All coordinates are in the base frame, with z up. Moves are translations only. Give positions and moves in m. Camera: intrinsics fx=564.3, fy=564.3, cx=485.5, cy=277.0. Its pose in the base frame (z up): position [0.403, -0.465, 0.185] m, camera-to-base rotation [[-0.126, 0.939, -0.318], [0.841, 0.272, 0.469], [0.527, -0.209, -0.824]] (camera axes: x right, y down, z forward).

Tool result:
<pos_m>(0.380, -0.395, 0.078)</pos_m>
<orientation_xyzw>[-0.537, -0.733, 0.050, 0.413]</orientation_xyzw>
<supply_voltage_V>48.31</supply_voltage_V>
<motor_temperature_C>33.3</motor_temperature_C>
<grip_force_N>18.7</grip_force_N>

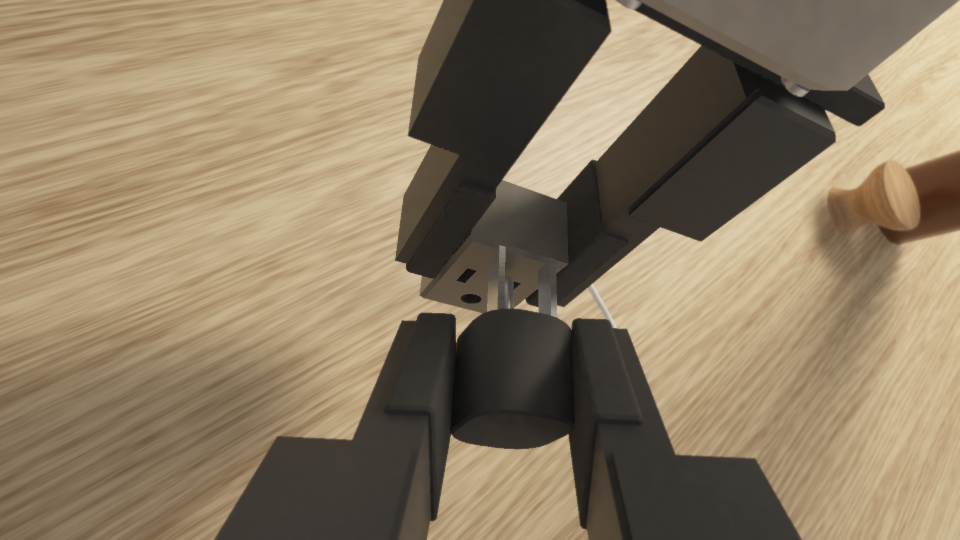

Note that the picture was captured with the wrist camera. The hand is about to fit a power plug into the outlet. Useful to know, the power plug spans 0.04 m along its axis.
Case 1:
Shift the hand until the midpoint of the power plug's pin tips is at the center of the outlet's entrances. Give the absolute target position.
(0.382, -0.394, 0.061)
